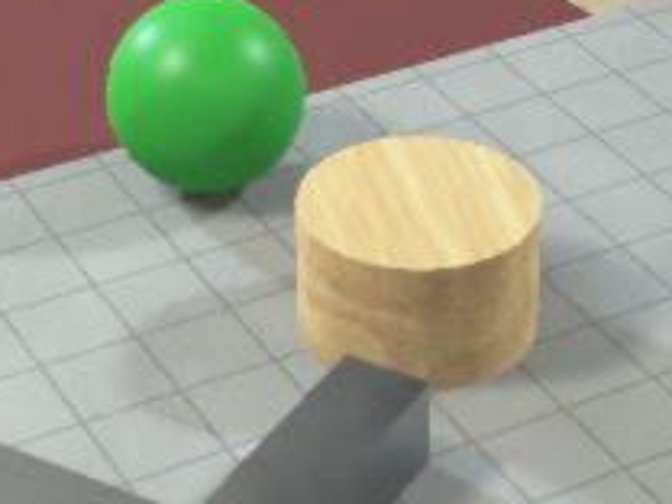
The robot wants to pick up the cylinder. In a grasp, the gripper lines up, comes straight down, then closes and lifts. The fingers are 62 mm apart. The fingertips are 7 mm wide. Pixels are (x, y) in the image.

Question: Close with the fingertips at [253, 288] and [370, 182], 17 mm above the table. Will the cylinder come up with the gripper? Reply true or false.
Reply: false
